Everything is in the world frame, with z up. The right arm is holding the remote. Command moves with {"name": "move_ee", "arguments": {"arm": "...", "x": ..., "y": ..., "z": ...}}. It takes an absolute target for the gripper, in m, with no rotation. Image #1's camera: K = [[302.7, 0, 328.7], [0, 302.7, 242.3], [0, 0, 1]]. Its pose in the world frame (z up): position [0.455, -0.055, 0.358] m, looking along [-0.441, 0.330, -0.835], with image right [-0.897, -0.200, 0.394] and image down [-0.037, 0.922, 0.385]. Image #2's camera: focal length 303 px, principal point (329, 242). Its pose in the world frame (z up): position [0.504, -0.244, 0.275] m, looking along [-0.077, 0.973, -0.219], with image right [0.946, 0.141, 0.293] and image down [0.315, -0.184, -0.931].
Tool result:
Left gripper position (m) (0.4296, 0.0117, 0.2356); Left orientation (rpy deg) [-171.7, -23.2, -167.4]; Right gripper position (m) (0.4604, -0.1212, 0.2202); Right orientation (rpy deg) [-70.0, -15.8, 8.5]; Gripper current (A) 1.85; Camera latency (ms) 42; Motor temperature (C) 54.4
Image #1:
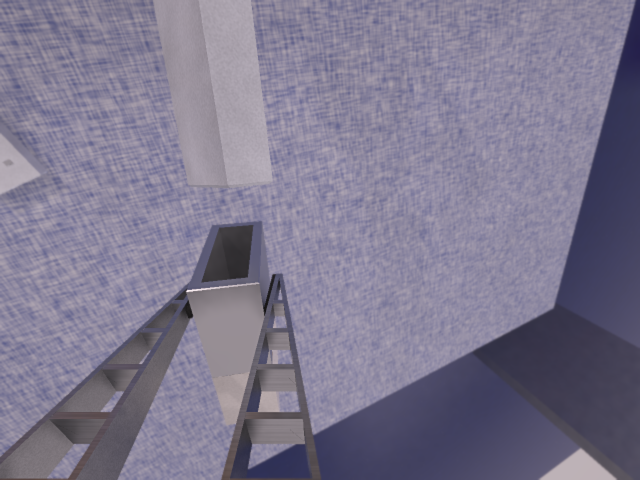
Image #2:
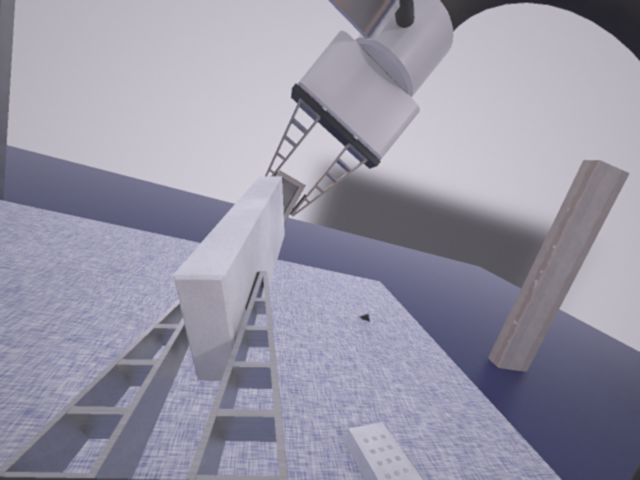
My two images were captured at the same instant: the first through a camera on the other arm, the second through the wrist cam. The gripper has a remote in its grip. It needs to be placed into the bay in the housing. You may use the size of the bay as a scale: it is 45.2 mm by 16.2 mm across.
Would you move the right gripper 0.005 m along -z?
{"name": "move_ee", "arguments": {"arm": "right", "x": 0.4604, "y": -0.1212, "z": 0.2152}}
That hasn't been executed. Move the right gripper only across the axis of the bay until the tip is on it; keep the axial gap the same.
{"name": "move_ee", "arguments": {"arm": "right", "x": 0.4628, "y": -0.1207, "z": 0.2186}}
